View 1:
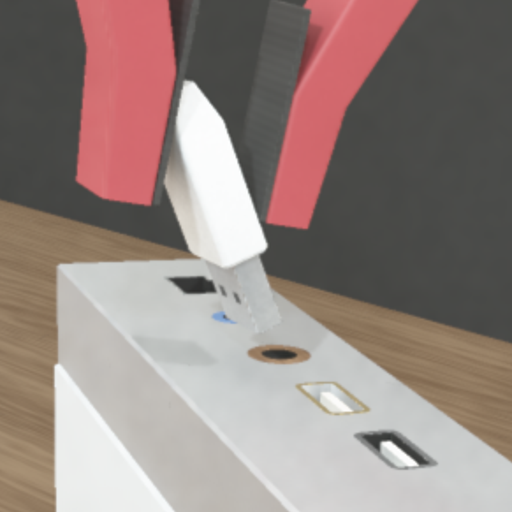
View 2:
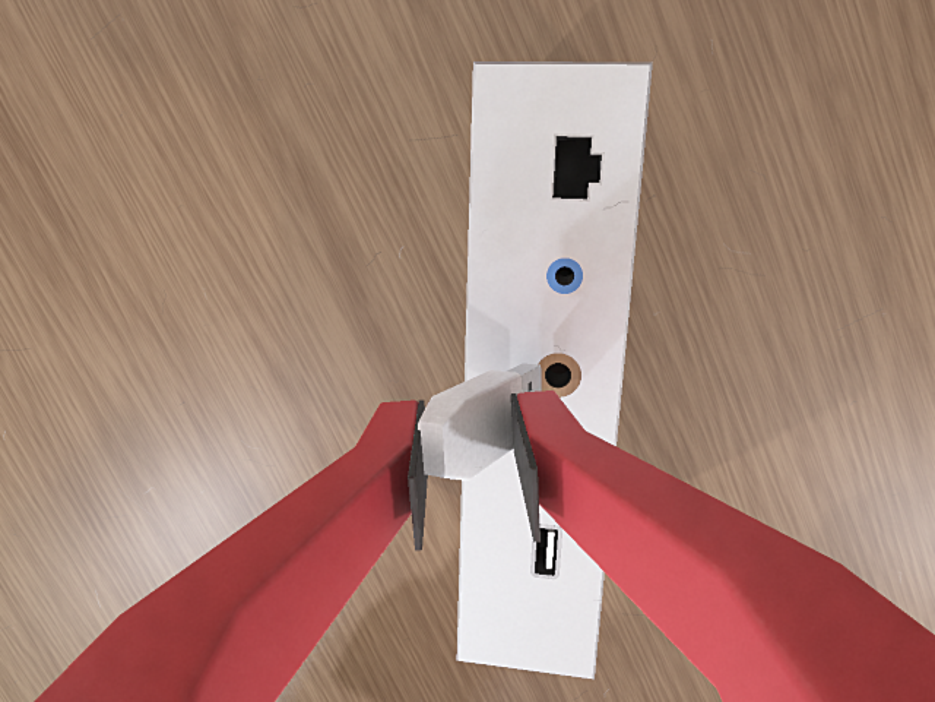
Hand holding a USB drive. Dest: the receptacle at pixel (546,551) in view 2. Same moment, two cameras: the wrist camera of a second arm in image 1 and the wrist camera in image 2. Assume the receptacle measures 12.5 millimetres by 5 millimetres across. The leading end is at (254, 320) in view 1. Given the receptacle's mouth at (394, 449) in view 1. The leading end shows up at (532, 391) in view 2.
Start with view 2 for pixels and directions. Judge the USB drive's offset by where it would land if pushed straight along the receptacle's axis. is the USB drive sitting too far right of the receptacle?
no
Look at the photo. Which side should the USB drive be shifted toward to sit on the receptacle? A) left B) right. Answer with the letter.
B
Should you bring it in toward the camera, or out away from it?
Out away from it
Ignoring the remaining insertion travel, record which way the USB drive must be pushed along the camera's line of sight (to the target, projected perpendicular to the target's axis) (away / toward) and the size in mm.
Away, 41.6 mm
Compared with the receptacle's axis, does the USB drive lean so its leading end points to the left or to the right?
Right
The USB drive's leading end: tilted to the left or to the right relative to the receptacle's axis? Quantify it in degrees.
Right, 22°
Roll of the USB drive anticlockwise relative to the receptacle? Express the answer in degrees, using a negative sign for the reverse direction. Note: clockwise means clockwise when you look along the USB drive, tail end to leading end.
5
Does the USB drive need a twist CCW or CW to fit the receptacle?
It needs a 5° twist CW.
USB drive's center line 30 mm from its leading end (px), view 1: (188, 140)
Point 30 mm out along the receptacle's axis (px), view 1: (411, 231)
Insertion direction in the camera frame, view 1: [-0.08, 0.94, 0.34]
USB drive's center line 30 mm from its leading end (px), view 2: (458, 433)
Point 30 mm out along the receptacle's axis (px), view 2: (540, 637)
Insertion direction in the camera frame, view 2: [0.15, -0.25, 0.95]
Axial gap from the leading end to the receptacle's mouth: 6.5 mm
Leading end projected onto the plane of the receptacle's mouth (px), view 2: (533, 382)
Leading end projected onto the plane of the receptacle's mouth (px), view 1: (252, 360)
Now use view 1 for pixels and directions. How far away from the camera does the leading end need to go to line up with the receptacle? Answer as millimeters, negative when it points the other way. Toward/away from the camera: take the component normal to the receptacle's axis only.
-36.4
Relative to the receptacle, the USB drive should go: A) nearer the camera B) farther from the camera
A
